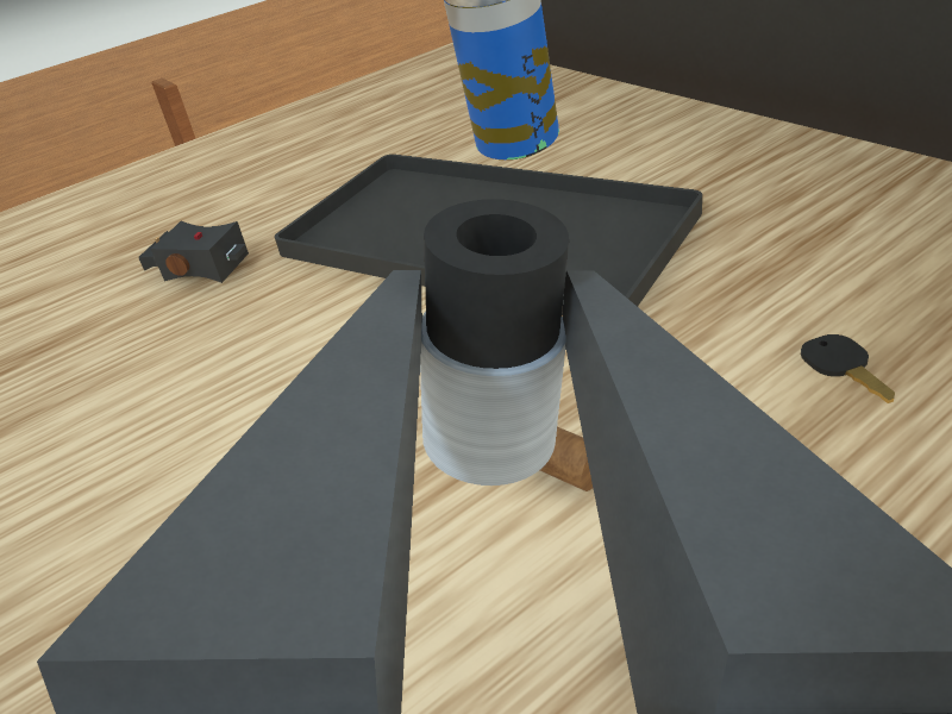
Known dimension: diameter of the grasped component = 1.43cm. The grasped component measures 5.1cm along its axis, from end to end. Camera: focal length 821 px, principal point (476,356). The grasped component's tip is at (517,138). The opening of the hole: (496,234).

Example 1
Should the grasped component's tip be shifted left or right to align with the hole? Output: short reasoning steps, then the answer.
Tip at (517,138), hole at (496,234)
Gap along the axis ≈ 19.0 mm
Pushed straight in, it lands at (512,235)
Its miss has a component of 16.0 px right
Scale that way ≈ 5.42 px/mm
Offset = 16.0 / 5.42 = 3.0 mm
So: left

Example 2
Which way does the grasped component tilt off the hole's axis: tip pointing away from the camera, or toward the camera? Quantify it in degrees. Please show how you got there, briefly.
If it were straight, the grasped component would be seen about 66° from end-on
It's seen about 60° from end-on
Its tail end leans 66 - 60 = 6° toward the camera, so its tip points away from the camera
So: away, 6°

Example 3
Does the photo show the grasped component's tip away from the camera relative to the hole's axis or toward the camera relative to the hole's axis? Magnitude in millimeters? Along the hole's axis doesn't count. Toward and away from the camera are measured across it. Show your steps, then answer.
Tip at (517,138), hole at (496,234)
Gap along the axis ≈ 19.0 mm
Pushed straight in, it lands at (512,235)
Its miss has a component of 0.3 px toward the camera
Scale that way ≈ 2.81 px/mm
Offset = 0.3 / 2.81 = 0.1 mm
So: toward, 0.1 mm

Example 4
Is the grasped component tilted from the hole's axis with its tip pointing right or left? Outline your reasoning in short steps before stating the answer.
Tip at (517,138)
20 mm back along its center line: (496,22)
If it were straight, that would be at (523,16)
The difference has a component of 27.0 px left
At about 6.51 px/mm, that's 27.0 / 6.51 = 4.1 mm
Its tail end leans asin(4.1 / 20) = 12° that way, so its tip points right
So: right
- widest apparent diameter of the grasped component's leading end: 84 px
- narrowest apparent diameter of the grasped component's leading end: 42 px
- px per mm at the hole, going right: 5.4
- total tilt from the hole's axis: 13°
